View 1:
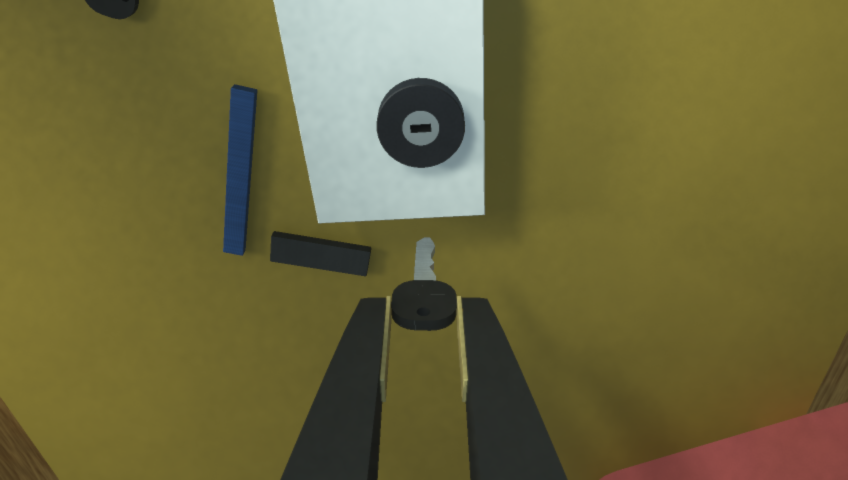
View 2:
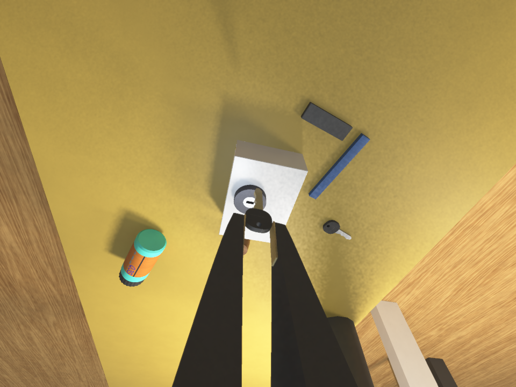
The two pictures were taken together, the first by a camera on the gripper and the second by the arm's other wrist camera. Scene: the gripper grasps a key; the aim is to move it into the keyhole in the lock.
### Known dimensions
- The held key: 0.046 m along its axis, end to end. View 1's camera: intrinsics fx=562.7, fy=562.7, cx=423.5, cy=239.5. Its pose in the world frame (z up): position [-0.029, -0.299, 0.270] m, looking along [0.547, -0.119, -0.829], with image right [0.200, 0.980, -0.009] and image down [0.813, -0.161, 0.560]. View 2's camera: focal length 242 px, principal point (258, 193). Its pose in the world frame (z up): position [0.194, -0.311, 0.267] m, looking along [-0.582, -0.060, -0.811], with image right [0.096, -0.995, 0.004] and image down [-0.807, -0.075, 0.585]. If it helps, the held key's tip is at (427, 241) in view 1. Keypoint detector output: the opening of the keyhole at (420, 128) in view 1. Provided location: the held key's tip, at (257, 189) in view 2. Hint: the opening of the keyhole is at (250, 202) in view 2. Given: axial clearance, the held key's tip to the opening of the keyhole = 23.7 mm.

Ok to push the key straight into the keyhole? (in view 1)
Not yet. Twist the key 4° counterclockwise, as seen from its back end. Shift the key 3.0 mm left and 32.6 mm towards the camera. Then slide it straight in.
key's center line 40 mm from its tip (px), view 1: (423, 313)
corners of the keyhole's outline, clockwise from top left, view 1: (409, 124), (431, 123), (431, 131), (410, 133)
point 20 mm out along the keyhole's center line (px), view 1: (419, 152)
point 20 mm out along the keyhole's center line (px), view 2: (249, 216)
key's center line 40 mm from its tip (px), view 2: (258, 224)
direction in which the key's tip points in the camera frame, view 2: [-0.01, -0.62, 0.79]
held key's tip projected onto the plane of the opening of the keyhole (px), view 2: (257, 174)
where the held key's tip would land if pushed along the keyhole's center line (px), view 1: (427, 206)
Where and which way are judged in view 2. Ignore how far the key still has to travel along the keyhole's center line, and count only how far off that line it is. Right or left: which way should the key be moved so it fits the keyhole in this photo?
left
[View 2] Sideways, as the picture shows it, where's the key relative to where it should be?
Too far right
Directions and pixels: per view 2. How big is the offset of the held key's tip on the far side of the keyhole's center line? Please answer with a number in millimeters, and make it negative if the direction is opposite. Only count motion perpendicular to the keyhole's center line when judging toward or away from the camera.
-32.1
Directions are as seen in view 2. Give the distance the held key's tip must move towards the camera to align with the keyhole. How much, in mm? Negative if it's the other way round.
-32.1
